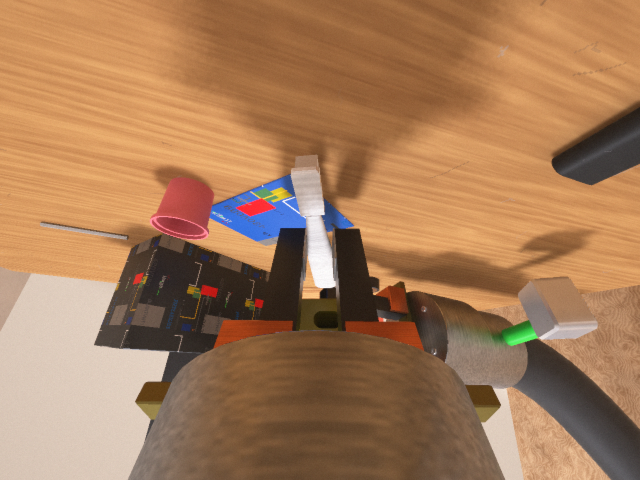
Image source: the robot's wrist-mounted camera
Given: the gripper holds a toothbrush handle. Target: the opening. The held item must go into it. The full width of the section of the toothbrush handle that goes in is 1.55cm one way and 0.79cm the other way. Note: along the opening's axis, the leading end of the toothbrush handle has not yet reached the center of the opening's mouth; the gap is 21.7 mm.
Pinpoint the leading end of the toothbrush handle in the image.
(326,284)
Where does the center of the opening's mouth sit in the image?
(327,319)
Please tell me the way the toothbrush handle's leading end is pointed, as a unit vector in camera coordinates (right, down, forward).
[0.10, 0.58, 0.81]
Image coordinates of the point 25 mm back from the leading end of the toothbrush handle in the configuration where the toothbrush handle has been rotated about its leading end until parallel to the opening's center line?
(327,266)
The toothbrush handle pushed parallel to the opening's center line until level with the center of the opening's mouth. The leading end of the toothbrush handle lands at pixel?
(325,297)
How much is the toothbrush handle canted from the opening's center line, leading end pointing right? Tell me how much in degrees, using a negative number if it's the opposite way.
6
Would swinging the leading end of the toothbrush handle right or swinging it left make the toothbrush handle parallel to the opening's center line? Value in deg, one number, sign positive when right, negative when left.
-6
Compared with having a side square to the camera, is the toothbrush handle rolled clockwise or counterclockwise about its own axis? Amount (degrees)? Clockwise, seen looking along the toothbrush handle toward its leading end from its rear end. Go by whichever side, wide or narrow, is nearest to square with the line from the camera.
clockwise, 9 degrees
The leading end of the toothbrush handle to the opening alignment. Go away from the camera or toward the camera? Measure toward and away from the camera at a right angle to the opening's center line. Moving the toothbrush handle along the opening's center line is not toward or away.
toward
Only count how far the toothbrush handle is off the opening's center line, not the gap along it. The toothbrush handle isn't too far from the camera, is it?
Yes, it is.
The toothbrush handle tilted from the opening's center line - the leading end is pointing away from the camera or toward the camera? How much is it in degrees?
away, 1 degree
